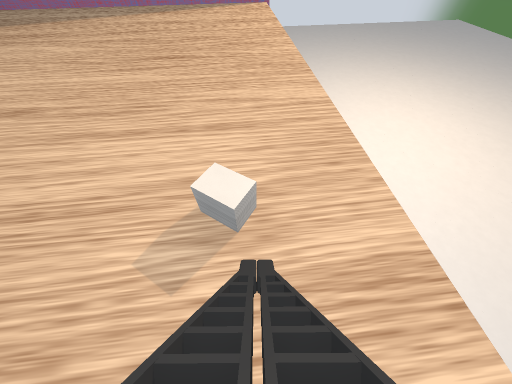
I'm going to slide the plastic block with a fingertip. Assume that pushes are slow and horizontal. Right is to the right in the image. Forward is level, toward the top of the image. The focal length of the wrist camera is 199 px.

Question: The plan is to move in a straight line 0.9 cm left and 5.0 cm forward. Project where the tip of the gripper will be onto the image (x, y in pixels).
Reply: (245, 203)

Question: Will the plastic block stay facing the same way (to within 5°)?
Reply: No

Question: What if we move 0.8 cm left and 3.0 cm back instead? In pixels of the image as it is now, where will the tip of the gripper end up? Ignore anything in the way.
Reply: (242, 323)

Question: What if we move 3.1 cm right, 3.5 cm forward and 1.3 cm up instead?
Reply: (301, 210)

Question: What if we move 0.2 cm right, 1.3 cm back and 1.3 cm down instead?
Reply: (259, 293)
